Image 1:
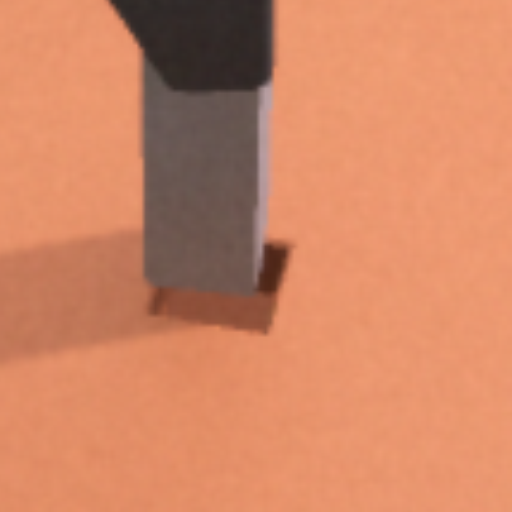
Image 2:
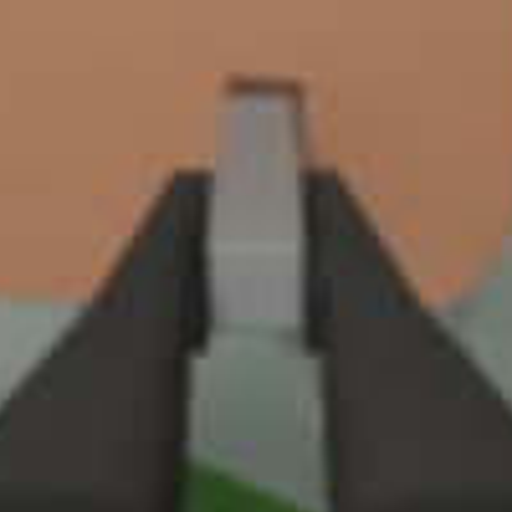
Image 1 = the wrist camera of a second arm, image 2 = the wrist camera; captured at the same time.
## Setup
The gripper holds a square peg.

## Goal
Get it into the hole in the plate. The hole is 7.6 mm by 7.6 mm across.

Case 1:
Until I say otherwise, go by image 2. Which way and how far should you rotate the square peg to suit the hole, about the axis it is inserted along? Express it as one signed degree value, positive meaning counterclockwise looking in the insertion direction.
-5°
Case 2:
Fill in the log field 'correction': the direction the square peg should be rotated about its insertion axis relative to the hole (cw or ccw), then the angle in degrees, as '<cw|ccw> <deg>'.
cw 5
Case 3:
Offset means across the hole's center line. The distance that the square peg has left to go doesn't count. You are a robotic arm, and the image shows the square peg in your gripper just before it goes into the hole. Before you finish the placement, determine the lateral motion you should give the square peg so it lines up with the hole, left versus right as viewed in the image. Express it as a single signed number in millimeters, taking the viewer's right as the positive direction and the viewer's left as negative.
+0.7 mm
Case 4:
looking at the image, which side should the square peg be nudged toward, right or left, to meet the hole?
right
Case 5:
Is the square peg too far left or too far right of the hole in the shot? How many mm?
Left, 0.7 mm
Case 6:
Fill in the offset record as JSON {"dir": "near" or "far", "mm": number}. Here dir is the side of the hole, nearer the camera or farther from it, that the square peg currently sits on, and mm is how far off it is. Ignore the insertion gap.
{"dir": "far", "mm": 0.9}
